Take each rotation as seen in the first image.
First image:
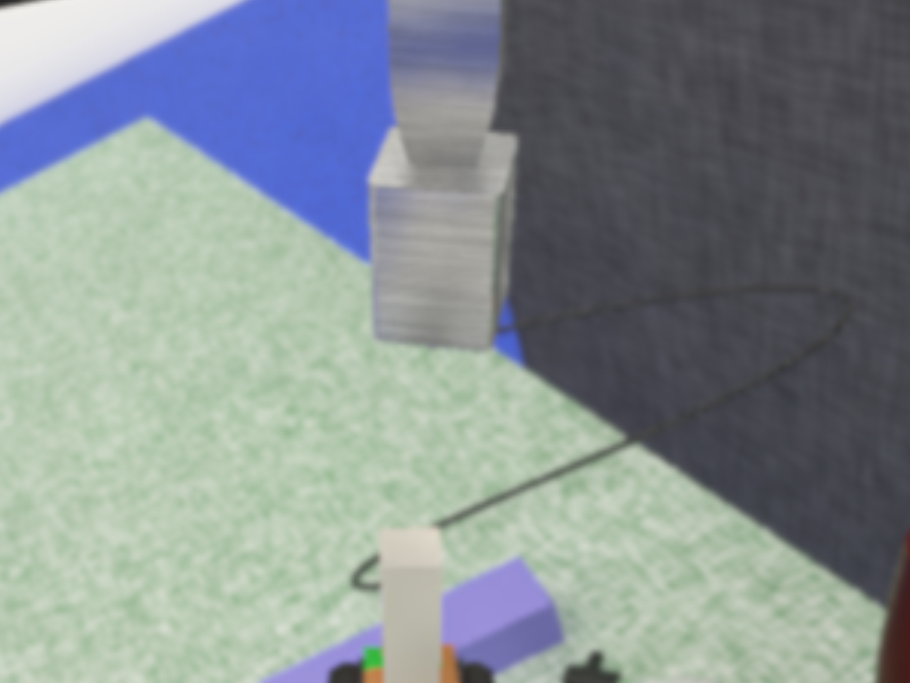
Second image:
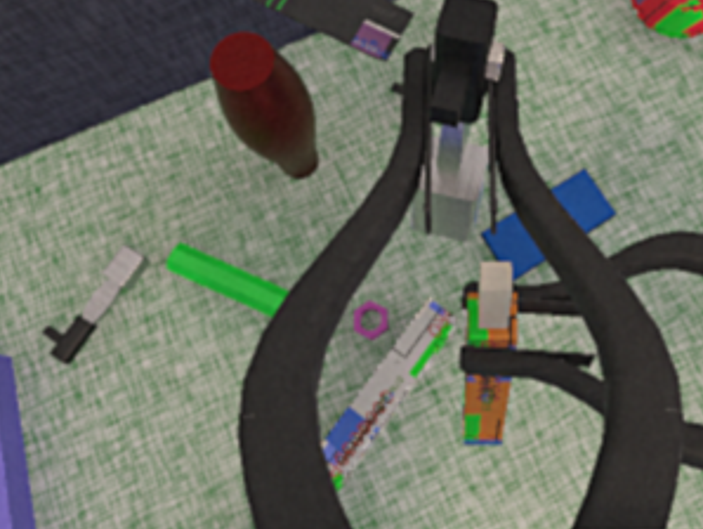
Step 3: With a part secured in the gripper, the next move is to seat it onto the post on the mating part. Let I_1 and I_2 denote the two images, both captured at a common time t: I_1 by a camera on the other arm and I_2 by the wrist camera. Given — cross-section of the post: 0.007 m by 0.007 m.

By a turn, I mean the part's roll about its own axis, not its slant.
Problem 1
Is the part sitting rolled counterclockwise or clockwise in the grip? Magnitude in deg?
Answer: clockwise, 13°
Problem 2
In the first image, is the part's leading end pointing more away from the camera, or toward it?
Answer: away
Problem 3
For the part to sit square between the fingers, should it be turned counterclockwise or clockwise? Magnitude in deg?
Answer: counterclockwise, 13°
